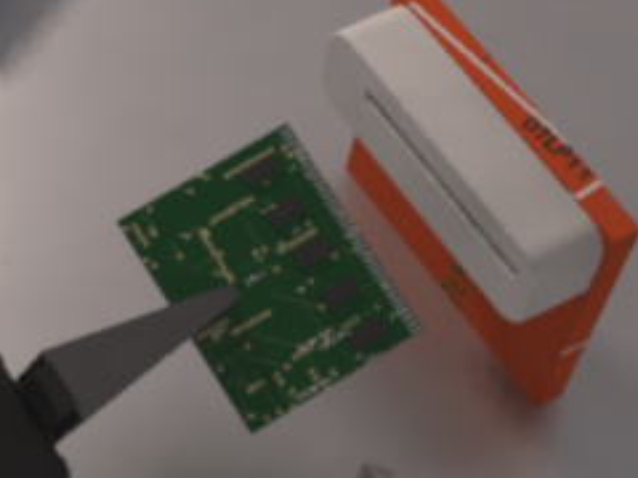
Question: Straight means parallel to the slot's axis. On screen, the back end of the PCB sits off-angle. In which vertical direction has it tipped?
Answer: Down

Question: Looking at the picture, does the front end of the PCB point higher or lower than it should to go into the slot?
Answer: higher

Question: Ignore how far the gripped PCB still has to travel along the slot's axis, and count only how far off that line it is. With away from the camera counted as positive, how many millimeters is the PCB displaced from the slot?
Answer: 3.2 mm

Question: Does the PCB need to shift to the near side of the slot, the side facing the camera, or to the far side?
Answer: near

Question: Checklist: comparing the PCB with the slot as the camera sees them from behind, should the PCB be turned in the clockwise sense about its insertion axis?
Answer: No

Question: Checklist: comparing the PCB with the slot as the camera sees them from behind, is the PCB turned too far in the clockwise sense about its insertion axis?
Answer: Yes

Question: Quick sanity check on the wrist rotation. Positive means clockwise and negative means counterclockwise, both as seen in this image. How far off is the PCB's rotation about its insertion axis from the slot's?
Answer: 20°

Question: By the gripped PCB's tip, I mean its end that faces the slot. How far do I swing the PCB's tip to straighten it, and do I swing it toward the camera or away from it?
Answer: 2°, away from the camera

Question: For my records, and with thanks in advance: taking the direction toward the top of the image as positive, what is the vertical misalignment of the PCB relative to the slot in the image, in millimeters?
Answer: -1.3 mm

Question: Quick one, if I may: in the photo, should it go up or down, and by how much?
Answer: Up, 1.3 mm
